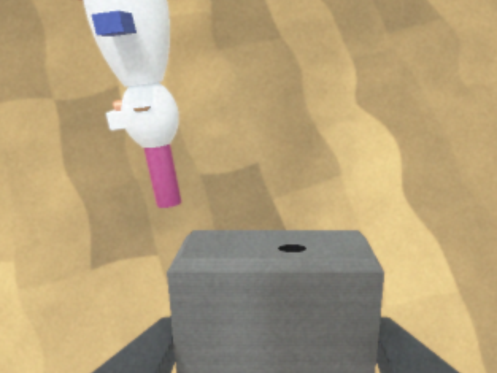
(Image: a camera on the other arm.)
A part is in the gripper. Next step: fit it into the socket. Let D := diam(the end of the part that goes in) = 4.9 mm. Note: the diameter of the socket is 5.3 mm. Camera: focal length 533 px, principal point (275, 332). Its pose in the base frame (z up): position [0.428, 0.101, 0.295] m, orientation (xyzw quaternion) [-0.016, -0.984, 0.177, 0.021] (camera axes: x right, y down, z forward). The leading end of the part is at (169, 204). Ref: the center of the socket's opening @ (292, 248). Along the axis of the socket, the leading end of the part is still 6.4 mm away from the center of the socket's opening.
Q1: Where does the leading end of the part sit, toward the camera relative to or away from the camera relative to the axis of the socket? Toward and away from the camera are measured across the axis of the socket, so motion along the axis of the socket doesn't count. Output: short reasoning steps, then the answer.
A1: Leading end at (169, 204), socket at (292, 248)
Gap along the axis ≈ 6.4 mm
Pushed straight in, it lands at (172, 237)
Its miss has a component of 14.3 px away from the camera
Scale that way ≈ 1.5 px/mm
Offset = 14.3 / 1.5 = 9.5 mm
=> Away
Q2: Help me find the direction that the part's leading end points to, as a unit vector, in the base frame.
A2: [-0.12, 0.66, -0.74]
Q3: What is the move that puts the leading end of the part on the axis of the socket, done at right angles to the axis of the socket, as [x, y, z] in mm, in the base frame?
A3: [-23.0, 6.3, 6.0]
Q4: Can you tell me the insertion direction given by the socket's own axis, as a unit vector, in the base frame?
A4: [0.00, 0.69, -0.72]
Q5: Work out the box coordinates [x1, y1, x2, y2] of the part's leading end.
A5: [156, 200, 182, 208]
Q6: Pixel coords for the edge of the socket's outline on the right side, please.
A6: (306, 248)
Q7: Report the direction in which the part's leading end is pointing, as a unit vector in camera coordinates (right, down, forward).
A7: [0.12, 0.87, 0.47]
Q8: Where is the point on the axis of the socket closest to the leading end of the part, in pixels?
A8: (292, 213)
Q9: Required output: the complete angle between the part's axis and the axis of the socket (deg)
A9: 7°
